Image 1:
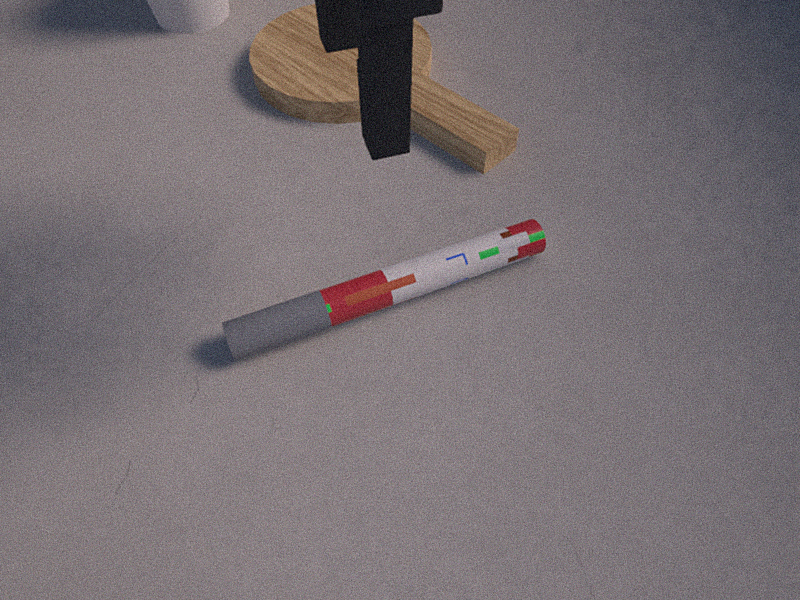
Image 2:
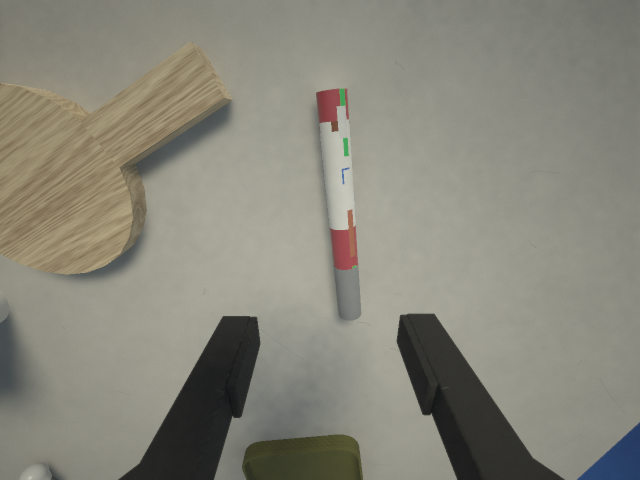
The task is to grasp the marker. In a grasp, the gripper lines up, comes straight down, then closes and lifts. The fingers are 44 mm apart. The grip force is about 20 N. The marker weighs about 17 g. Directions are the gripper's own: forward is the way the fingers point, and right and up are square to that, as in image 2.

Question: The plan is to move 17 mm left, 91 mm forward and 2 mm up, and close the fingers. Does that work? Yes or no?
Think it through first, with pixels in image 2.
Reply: Open fingertips: (260, 224) and (331, 224)
Their height above the table: 6 mm
Way in: a finger hits the marker at (343, 222).
Answer: No
